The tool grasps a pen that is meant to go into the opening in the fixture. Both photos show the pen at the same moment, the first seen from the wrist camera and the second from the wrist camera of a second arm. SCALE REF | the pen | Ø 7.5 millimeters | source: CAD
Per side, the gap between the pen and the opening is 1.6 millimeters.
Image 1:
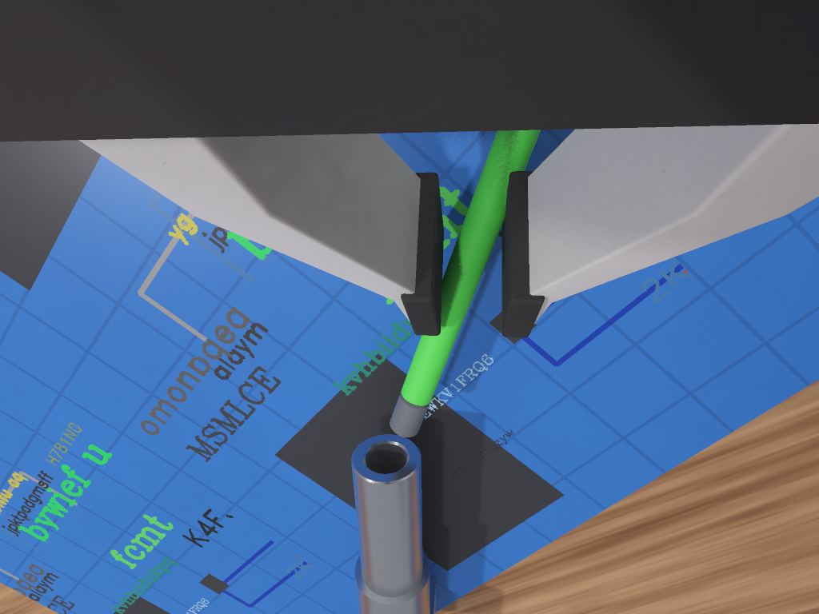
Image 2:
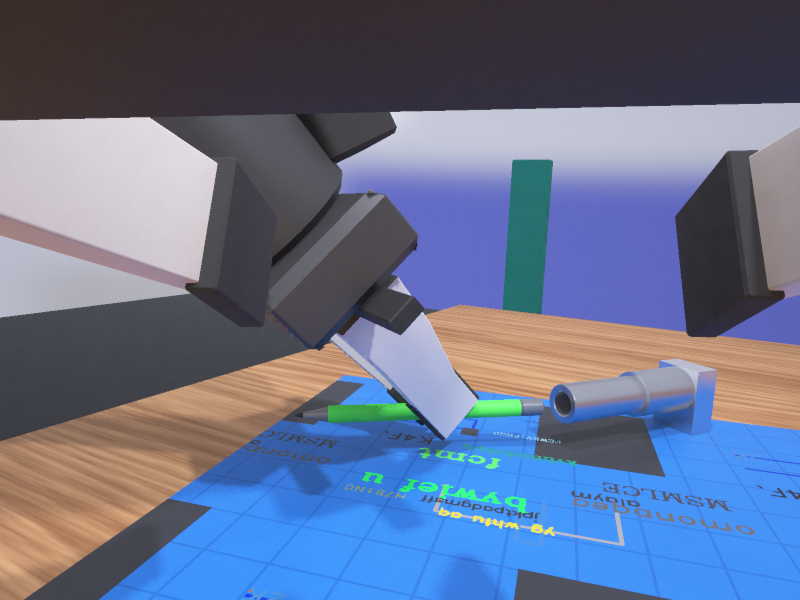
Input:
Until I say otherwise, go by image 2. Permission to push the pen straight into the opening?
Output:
No. Swing the pen's rear end 5.5° toward the bottom of the picture and 17.4° to the near side, pivoting on its leading end. Move the pen 4.7 mm to the near side. Then push it straight in.
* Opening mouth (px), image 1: (386, 456)
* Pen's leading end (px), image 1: (402, 429)
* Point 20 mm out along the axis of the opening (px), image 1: (382, 392)
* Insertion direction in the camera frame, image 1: [0.02, 0.89, 0.46]
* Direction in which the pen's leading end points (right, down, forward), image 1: [-0.29, 0.85, 0.45]
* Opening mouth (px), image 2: (562, 403)
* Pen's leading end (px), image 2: (542, 406)
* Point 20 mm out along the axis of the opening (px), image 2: (526, 408)
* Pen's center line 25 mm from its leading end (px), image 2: (488, 408)
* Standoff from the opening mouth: 7.5 mm
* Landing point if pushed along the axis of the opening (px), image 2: (555, 405)
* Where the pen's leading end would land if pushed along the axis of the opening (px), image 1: (403, 452)
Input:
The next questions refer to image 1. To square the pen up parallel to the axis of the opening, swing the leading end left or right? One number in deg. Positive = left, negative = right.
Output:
-18.2
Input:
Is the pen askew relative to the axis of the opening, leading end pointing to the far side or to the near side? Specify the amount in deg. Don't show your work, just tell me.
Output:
1.3° to the far side
